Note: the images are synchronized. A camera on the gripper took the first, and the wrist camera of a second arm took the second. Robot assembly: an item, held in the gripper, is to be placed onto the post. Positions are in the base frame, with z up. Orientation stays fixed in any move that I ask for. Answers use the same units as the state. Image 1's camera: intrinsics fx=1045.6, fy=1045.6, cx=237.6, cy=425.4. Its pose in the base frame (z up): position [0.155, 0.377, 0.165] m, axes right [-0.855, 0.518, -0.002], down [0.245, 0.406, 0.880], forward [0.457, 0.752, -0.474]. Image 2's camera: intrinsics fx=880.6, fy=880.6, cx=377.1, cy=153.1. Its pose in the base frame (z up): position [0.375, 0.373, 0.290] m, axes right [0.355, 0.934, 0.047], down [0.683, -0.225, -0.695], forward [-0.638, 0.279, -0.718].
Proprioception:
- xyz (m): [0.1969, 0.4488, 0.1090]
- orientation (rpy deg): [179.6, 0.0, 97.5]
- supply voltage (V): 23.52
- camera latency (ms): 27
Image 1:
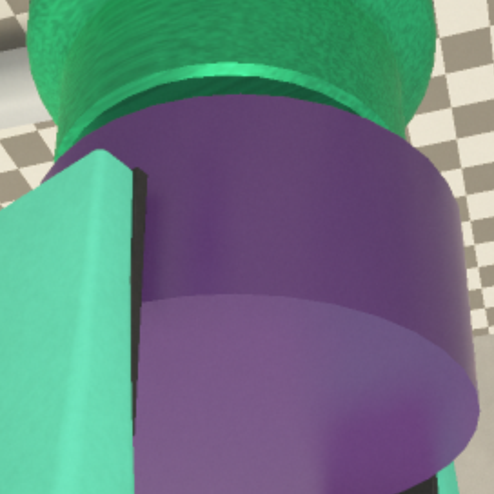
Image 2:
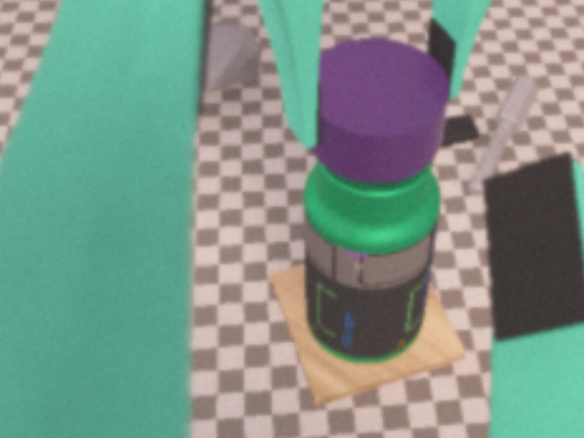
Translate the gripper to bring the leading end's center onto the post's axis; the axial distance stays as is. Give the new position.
[0.1987, 0.4490, 0.1090]
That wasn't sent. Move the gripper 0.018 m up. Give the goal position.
[0.1969, 0.4488, 0.1270]
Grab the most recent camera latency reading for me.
27 ms
